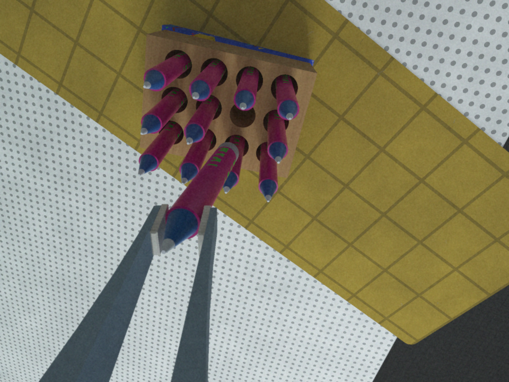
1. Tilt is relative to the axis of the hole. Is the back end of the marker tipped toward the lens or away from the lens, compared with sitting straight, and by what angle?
Toward the lens, 5°
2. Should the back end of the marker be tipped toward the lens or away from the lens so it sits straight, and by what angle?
Away from the lens, 5°
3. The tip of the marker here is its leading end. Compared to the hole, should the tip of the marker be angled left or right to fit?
Left.
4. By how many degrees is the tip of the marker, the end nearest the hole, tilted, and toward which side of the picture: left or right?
5° to the right
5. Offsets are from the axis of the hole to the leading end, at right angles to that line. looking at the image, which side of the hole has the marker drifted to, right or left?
left
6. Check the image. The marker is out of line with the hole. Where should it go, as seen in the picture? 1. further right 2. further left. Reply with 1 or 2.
1
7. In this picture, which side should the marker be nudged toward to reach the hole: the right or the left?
It should be nudged toward the right.
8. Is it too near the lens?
No
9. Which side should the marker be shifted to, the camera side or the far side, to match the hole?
The camera side, 2.9 mm.
